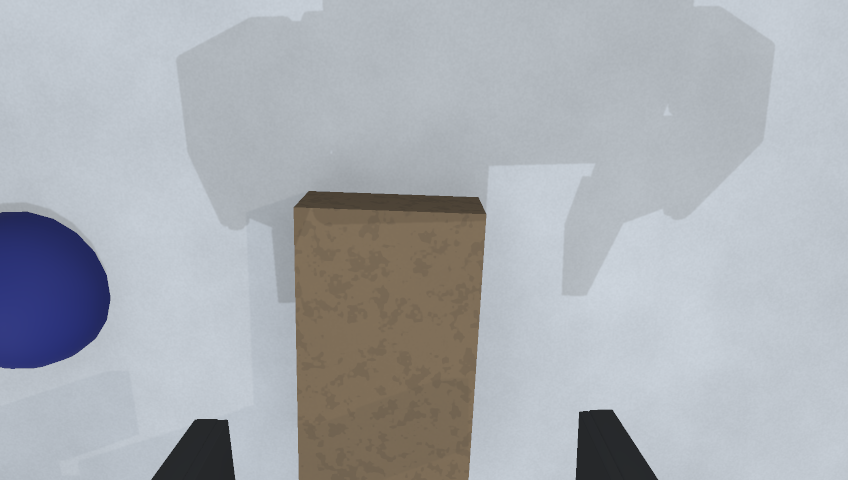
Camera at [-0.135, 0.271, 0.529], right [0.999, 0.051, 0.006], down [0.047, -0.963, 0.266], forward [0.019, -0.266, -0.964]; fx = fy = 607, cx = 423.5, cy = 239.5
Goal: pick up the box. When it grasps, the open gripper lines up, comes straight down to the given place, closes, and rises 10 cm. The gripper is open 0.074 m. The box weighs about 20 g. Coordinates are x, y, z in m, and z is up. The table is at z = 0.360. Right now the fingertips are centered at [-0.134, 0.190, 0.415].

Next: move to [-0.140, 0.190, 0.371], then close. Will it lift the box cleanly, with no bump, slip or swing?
Yes

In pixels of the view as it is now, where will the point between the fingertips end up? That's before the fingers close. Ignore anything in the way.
[386, 360]

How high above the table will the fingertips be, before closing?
0.011 m
